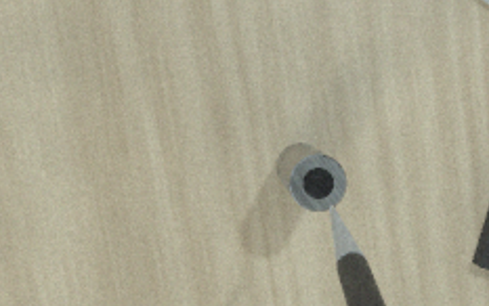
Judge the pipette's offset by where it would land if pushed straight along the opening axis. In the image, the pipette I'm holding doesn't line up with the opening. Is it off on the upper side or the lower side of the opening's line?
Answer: lower
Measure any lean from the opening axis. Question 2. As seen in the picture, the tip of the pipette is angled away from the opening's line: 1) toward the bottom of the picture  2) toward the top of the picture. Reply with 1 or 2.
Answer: 2
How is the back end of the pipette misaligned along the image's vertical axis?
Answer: Tilted down
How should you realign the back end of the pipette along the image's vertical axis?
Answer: Tilt it up
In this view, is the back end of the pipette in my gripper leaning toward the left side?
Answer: Yes
